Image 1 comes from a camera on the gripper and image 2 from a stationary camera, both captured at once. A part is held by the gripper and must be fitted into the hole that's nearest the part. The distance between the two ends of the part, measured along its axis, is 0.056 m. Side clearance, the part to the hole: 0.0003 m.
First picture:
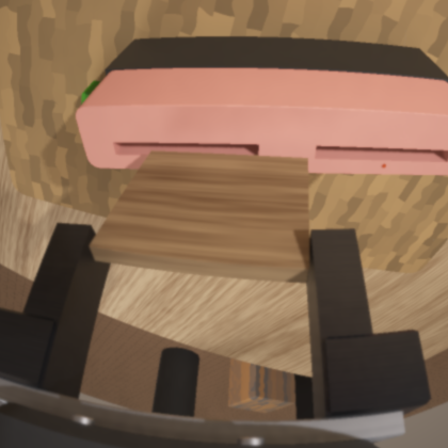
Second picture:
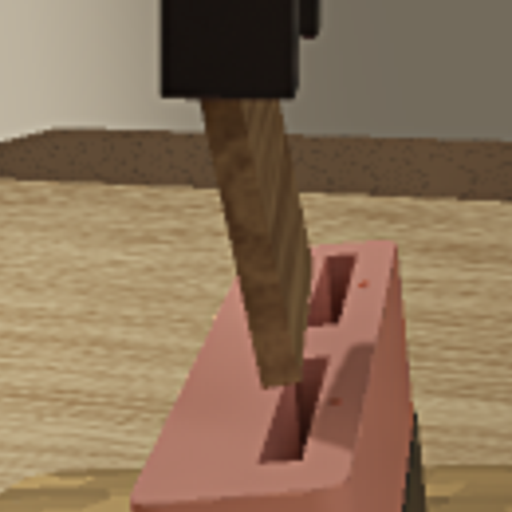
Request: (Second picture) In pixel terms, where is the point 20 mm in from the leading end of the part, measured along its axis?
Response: (266, 213)
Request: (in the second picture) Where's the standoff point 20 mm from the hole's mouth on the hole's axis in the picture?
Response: (284, 287)
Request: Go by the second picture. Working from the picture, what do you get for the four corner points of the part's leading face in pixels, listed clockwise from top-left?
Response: (280, 271), (313, 265), (300, 383), (262, 390)
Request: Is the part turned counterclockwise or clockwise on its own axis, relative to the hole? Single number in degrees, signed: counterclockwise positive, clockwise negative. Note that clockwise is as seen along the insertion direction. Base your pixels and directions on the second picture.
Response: 1.6
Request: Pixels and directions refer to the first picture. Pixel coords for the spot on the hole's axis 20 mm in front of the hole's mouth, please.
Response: (174, 179)
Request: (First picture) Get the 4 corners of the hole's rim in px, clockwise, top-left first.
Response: (112, 142), (259, 144), (258, 157), (115, 154)
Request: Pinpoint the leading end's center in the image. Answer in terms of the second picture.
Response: (289, 323)
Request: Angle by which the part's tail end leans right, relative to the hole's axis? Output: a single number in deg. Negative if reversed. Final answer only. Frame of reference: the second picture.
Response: -5.7
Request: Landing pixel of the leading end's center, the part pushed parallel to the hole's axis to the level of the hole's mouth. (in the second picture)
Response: (295, 376)
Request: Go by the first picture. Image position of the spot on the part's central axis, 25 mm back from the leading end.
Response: (214, 198)
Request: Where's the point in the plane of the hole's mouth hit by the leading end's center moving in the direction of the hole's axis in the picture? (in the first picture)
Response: (229, 146)
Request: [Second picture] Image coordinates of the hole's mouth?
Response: (296, 406)
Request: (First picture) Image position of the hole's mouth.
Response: (183, 149)
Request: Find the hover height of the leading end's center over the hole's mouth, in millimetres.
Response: 9
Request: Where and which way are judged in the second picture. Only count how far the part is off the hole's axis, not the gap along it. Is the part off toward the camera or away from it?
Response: away
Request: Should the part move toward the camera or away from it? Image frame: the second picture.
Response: toward
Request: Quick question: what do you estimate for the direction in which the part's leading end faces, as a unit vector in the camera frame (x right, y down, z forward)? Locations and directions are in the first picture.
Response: [0.09, -0.53, 0.84]
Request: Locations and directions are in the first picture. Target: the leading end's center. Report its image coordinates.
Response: (227, 160)
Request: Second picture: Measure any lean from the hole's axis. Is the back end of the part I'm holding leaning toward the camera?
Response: Yes.
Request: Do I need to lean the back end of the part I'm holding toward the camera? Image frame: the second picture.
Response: No.
